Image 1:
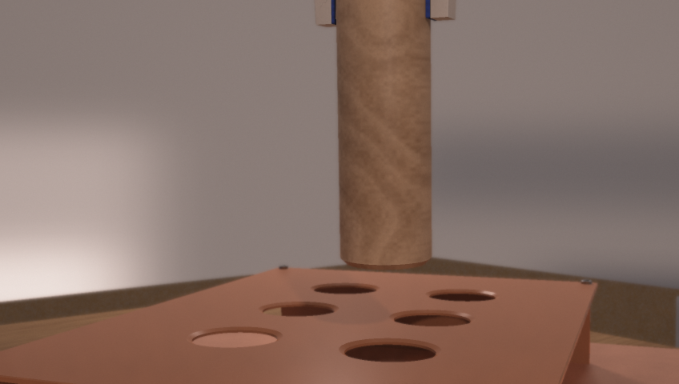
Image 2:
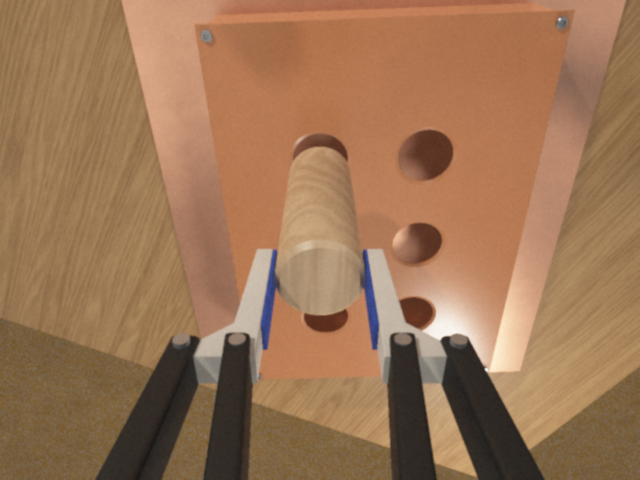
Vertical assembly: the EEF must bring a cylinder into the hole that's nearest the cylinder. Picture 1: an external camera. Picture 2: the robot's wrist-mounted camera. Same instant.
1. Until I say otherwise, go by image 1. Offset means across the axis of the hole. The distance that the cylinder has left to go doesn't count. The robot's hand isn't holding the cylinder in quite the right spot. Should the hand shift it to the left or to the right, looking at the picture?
It should shift it to the right.
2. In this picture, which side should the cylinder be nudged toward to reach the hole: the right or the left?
It should be nudged toward the right.
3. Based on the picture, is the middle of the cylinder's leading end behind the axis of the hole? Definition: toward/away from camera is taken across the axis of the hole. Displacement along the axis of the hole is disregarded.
No
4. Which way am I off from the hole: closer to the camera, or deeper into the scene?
Closer to the camera.
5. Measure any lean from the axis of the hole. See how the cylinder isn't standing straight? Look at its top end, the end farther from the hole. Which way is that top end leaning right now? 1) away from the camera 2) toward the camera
2
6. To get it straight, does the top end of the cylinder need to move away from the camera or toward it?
Away
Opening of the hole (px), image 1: (390, 349)
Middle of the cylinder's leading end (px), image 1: (385, 262)
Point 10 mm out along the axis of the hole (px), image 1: (390, 321)
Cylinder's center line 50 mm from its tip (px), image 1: (384, 116)
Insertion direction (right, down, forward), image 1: [0.00, 1.00, 0.05]
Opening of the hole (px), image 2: (320, 160)
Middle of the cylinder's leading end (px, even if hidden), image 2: (319, 174)
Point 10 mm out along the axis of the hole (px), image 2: (320, 167)
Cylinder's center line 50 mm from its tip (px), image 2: (319, 219)
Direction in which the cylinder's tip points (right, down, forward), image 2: [0.00, -0.50, 0.87]
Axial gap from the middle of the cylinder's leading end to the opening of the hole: 31.7 mm
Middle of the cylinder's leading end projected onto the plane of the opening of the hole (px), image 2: (319, 150)
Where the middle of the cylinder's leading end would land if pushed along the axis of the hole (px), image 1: (385, 353)
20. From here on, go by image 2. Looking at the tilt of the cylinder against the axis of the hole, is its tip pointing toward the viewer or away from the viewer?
Away
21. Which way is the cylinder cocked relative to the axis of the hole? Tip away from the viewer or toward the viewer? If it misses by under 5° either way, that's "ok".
ok
